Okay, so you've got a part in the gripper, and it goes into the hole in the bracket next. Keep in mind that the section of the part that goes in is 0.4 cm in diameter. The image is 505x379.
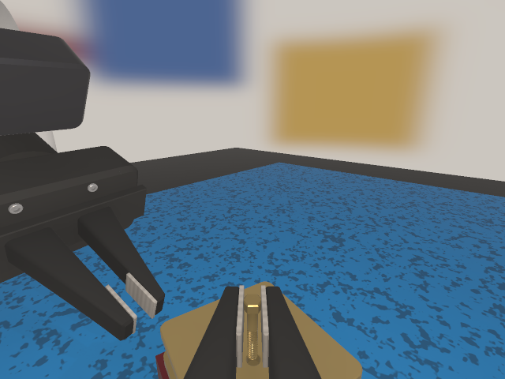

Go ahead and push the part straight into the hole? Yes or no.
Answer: Yes. It's lined up and straight, so guide it straight in.
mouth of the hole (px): (253, 358)
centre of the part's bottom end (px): (252, 355)
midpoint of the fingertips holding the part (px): (252, 299)
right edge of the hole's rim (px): (260, 358)
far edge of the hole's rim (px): (253, 352)
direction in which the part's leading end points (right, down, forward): [0.00, 0.96, 0.30]
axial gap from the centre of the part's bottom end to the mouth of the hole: 1.7 mm
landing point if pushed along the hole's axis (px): (252, 358)
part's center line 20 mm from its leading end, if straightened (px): (252, 310)
